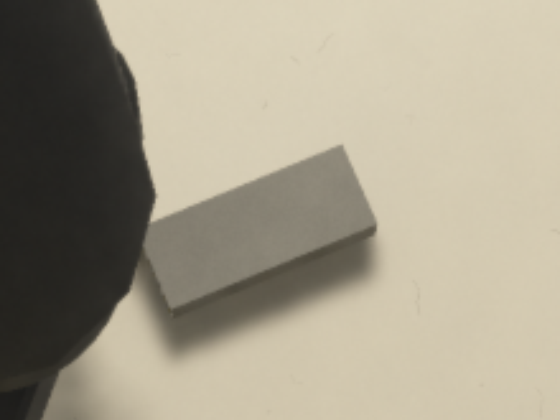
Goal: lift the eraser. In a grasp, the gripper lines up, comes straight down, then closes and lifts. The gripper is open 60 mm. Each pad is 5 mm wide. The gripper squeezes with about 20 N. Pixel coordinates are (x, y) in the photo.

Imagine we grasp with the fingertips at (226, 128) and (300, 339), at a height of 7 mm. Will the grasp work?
Yes
